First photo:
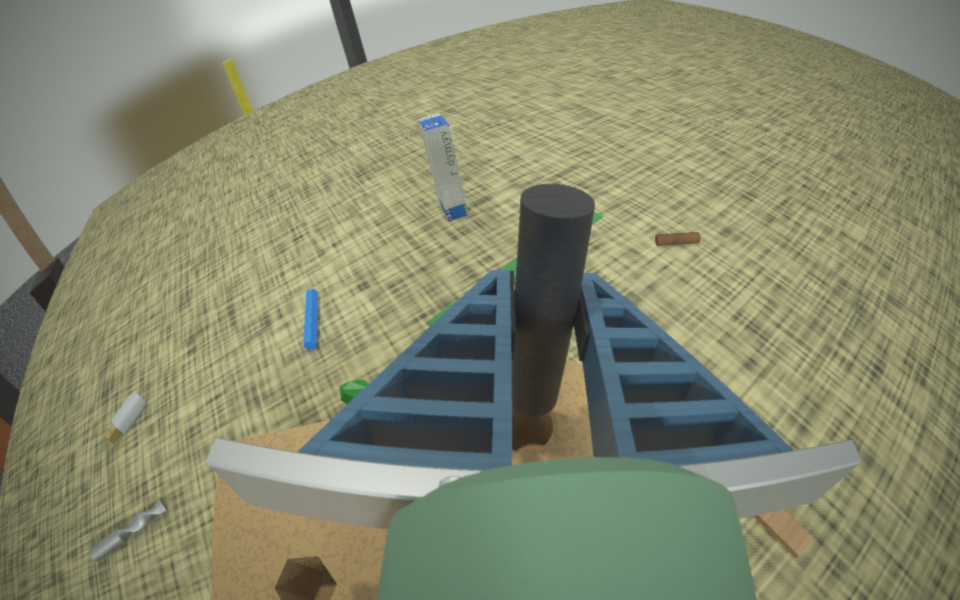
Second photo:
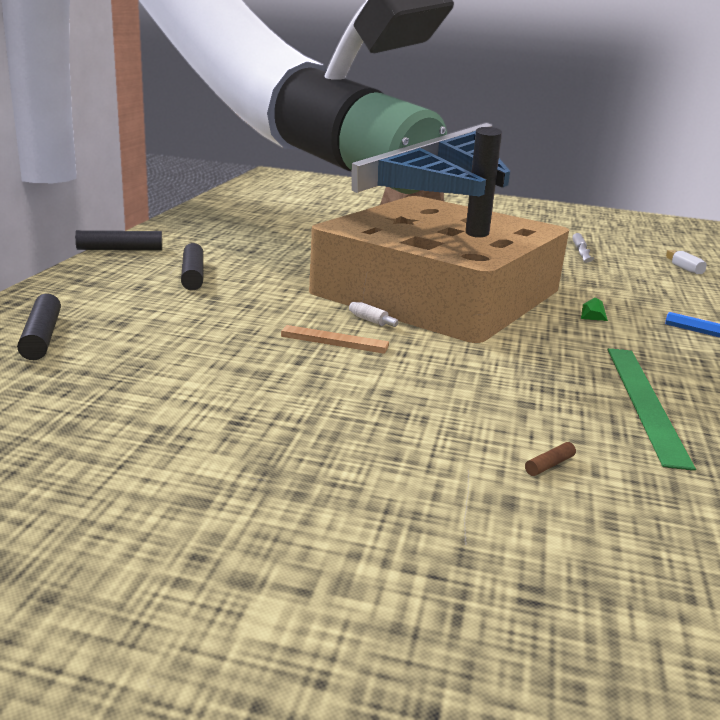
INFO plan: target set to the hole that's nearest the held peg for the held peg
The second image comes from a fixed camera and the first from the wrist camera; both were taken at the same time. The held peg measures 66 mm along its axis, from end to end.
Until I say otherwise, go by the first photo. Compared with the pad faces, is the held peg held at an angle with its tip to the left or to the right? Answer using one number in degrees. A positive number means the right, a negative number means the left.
0
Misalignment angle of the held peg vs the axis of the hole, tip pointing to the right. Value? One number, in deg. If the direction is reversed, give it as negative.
-10
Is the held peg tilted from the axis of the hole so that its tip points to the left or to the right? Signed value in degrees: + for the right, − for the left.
-10
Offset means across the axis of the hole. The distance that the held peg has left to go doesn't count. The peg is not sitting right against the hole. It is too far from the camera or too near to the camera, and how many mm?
Too far from the camera, by 1.3 mm.
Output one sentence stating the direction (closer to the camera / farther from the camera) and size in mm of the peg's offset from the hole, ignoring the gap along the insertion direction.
The peg is 1.3 mm farther from the camera.
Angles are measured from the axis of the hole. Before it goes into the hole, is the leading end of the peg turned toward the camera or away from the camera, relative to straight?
toward
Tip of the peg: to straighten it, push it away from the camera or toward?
Away
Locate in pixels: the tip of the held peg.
(532, 395)
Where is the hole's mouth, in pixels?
(525, 425)
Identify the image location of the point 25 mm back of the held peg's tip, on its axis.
(540, 339)
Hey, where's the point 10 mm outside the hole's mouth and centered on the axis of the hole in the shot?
(523, 411)
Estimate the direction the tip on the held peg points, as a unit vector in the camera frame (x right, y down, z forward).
[0.00, 0.77, 0.64]
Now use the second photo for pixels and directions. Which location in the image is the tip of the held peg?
(477, 232)
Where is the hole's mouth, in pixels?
(475, 256)
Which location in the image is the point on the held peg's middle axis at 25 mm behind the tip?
(481, 195)
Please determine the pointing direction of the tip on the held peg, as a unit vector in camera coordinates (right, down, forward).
[-0.02, 0.82, 0.58]
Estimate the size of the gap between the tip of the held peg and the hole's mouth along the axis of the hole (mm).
17.0 mm
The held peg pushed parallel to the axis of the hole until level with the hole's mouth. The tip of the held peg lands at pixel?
(473, 257)
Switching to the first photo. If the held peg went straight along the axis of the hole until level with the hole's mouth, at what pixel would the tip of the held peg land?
(535, 420)
